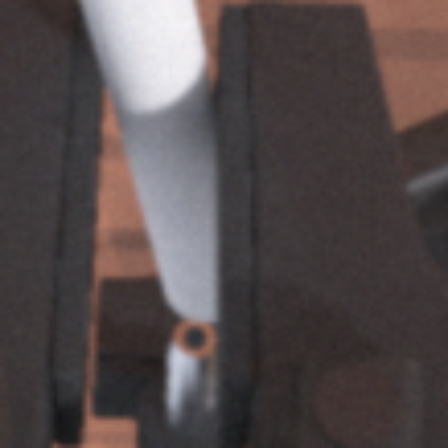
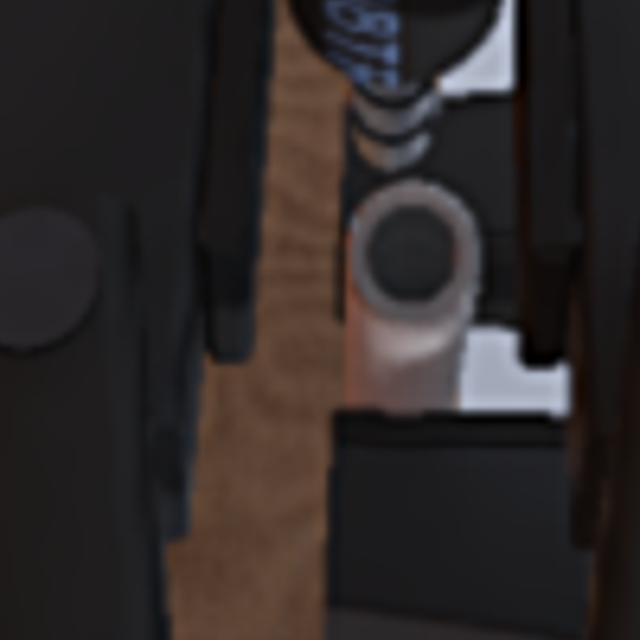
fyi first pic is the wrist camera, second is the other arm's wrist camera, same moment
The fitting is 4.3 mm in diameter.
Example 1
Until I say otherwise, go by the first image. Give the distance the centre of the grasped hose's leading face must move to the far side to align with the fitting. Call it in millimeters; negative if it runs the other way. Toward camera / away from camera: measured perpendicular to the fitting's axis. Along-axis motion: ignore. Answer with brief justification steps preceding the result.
The first image: leading end at (208, 282), fitting at (194, 338)
The second image: leading end at (412, 253), fitting at (391, 133)
Let g be the gap along the axis, d the offset away from the first image's camera, and s the offset to the right in the first image
s ≈ 0.8 mm
In the first image it looks 4.1 mm out along the axis: 0.46 g + 0.89 d - 0.01 s = 4.1
In the second image it looks 1.2 mm across the axis (right is positive): -1.0 d + 0.06 s = 1.2
Solving: g = 11.2 mm, d = -1.2 mm
=> 1.2

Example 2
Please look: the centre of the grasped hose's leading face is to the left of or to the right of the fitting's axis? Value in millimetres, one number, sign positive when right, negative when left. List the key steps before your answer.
Leading end at (208, 282), fitting at (194, 338)
Gap along the axis ≈ 11.3 mm
Pushed straight on, it lands at (203, 352)
Its miss has a component of 10.0 px right
Scale that way ≈ 11.95 px/mm
Offset = 10.0 / 11.95 = 0.8 mm
=> 0.8

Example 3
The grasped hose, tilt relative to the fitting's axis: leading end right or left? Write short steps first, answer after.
Leading end at (208, 282)
30 mm back along its center line: (149, 46)
If it were straight, that would be at (225, 46)
The difference has a component of 75.9 px left
At about 15.15 px/mm, that's 75.9 / 15.15 = 5.0 mm
Its tail end leans asin(5.0 / 30) = 10° that way, so its leading end points right
=> Right

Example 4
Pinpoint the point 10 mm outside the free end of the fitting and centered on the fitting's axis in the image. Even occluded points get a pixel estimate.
(198, 276)

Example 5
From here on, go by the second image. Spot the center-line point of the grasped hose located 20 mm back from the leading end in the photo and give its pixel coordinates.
(405, 345)

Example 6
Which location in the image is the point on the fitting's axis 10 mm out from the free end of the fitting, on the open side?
(388, 226)

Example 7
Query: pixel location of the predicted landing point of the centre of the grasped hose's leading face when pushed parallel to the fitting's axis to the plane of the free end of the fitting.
(416, 149)

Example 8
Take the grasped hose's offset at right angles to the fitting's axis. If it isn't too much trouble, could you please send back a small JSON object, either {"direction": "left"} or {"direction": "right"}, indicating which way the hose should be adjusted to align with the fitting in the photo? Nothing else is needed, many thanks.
{"direction": "left"}

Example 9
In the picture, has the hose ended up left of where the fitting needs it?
No
